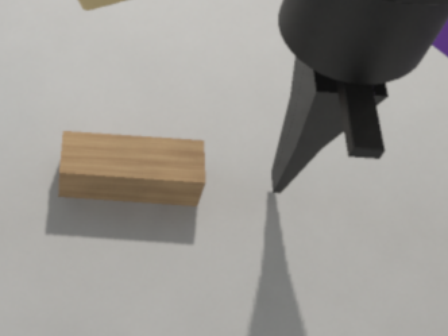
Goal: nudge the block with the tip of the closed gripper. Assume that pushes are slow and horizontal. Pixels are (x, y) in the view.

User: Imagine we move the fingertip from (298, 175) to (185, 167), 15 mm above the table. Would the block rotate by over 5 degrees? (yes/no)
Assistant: no
